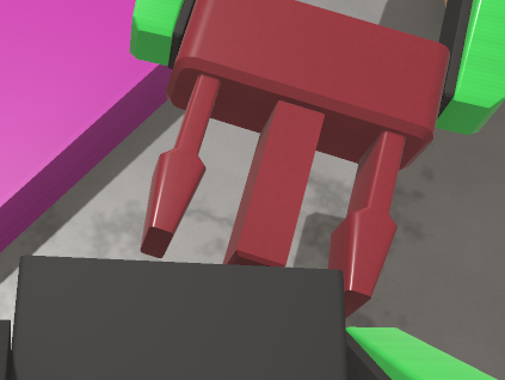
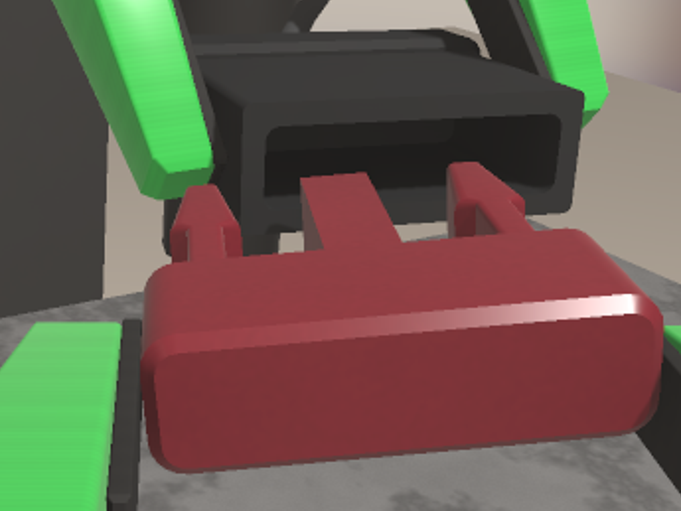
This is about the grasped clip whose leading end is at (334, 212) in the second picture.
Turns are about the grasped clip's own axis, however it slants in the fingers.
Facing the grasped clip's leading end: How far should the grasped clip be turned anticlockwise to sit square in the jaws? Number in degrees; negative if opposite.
6

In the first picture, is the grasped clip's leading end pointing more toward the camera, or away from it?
Toward

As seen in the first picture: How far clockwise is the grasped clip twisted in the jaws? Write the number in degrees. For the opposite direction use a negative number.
6

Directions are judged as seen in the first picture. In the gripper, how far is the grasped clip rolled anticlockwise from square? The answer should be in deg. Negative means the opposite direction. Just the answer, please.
-6

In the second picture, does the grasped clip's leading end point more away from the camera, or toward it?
Away

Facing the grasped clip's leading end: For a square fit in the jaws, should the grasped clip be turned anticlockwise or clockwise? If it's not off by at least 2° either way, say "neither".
Anticlockwise
